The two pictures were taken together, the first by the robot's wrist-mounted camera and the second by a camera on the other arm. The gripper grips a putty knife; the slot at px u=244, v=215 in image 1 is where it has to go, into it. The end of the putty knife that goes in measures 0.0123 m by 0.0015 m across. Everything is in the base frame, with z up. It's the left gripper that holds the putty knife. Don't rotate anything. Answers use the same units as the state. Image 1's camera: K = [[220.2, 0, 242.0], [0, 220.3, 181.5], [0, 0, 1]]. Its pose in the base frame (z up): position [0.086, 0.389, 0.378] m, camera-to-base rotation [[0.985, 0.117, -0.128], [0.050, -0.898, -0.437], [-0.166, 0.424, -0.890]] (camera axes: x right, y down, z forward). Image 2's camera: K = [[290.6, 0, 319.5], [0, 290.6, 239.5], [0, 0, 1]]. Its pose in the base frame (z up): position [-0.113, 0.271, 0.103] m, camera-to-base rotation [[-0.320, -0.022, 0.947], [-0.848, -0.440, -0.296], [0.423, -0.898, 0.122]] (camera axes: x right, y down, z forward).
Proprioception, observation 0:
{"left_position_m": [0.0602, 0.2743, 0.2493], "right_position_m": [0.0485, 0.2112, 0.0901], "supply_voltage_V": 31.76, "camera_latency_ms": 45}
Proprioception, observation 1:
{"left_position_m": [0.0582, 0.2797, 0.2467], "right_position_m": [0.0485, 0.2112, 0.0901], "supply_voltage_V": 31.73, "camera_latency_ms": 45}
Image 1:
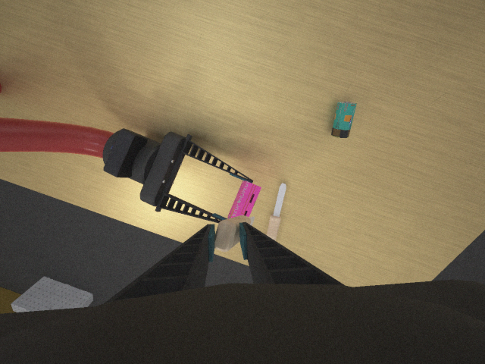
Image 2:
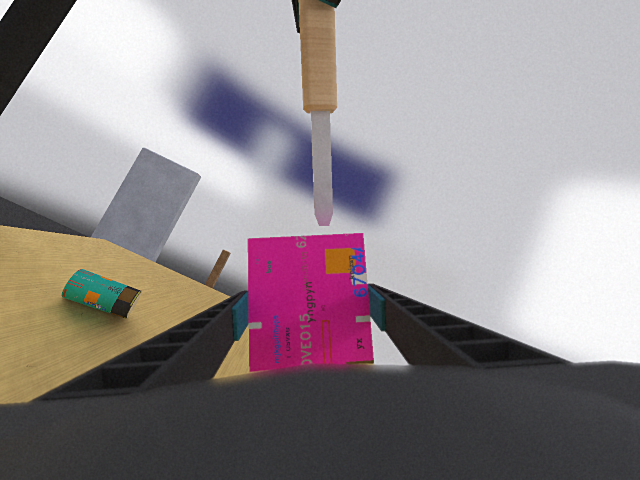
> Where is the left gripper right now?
[0.0582, 0.2797, 0.2467]

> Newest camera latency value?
45 ms

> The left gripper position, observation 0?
[0.0602, 0.2743, 0.2493]
